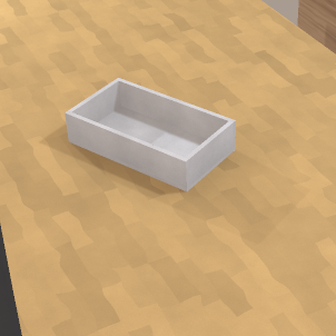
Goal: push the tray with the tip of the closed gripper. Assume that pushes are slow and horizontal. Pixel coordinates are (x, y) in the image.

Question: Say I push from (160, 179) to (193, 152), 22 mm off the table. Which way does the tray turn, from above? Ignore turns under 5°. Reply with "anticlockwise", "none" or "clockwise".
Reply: anticlockwise
